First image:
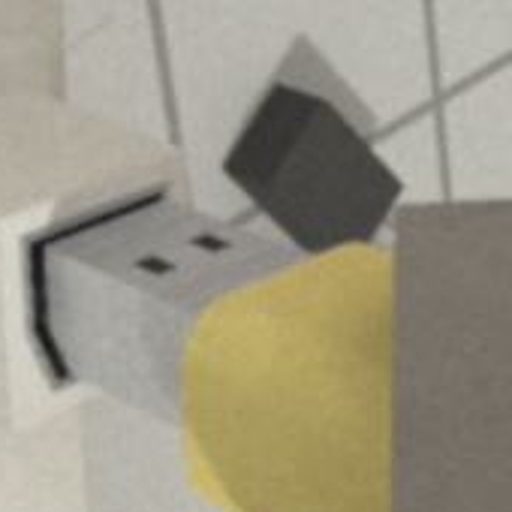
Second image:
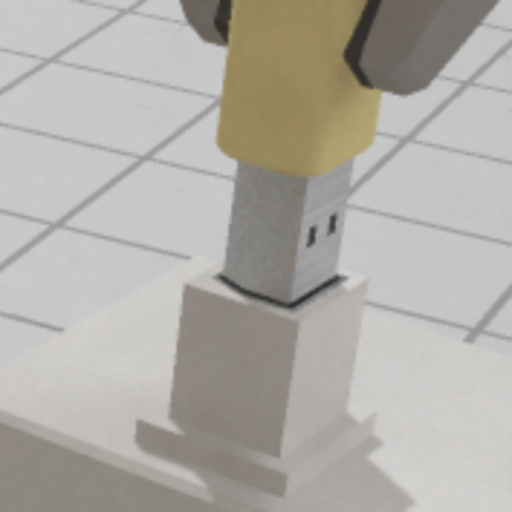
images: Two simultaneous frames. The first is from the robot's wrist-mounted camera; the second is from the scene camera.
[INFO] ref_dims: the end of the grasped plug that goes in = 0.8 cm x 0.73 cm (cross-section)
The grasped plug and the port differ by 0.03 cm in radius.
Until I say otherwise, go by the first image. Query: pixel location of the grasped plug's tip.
(107, 288)
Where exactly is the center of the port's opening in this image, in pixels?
(100, 289)
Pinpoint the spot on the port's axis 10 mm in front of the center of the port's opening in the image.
(241, 353)
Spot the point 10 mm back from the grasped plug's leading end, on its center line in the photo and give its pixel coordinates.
(248, 352)
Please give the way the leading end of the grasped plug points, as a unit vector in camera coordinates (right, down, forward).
[-0.63, -0.28, 0.72]
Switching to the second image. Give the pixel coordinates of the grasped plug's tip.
(275, 279)
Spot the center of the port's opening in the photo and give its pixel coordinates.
(277, 280)
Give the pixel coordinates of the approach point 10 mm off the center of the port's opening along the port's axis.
(292, 171)
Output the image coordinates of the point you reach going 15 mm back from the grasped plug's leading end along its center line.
(299, 112)
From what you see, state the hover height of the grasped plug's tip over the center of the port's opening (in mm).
0.2
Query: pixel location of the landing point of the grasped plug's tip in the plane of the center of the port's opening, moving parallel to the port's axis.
(275, 281)
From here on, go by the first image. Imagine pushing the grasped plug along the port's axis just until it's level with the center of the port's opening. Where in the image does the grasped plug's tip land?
(105, 287)
